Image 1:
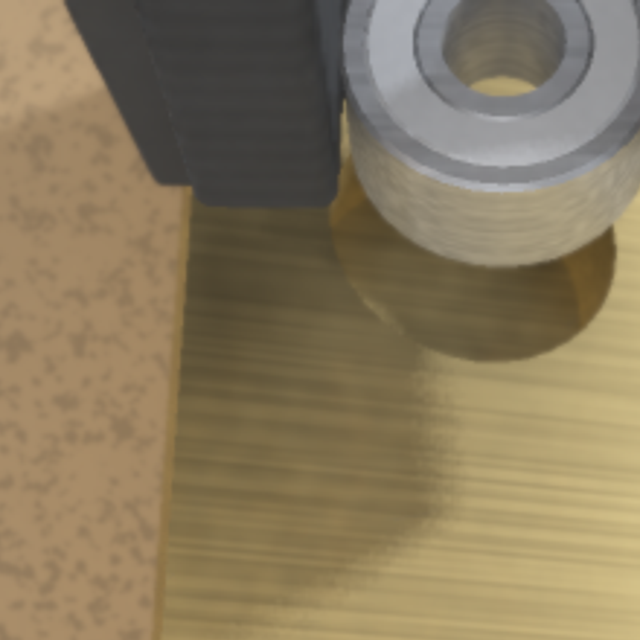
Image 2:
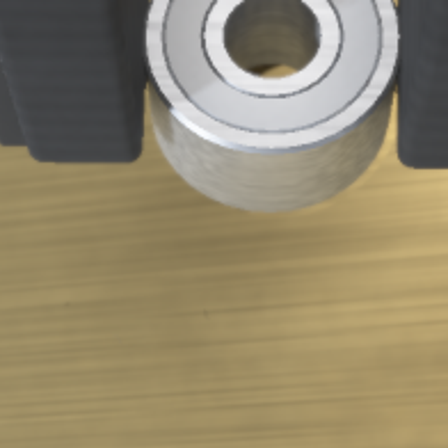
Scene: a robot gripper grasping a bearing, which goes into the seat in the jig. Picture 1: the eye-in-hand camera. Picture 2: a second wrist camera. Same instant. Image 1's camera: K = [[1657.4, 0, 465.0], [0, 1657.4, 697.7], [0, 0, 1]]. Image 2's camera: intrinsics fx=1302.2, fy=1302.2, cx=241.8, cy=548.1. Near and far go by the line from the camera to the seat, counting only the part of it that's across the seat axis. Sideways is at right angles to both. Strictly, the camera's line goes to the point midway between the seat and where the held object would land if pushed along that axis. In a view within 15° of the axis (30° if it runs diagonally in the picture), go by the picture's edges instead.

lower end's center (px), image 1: [501, 128]
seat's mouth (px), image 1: [475, 231]
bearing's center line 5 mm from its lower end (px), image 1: [502, 75]
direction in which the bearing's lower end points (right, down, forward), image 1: [0.01, 0.24, 0.97]
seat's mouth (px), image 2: [288, 110]
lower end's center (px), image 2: [270, 103]
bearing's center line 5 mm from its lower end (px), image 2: [271, 62]
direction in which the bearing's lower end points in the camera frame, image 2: [0.01, 0.24, 0.97]
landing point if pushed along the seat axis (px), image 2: [288, 143]
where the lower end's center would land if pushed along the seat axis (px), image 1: [477, 192]
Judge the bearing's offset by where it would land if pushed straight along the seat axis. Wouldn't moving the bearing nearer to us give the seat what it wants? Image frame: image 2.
No
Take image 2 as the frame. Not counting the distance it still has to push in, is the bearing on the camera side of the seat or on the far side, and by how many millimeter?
On the camera side, 3 mm.
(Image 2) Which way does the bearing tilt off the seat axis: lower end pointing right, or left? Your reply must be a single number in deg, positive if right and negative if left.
-14
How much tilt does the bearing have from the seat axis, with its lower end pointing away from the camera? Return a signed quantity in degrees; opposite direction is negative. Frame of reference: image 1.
8
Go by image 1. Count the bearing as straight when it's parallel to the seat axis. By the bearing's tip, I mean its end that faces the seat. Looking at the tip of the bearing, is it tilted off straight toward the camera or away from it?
Away
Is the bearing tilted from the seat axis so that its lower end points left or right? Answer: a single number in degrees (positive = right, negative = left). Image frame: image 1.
11
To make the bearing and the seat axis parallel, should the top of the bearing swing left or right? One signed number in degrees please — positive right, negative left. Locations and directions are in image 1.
11
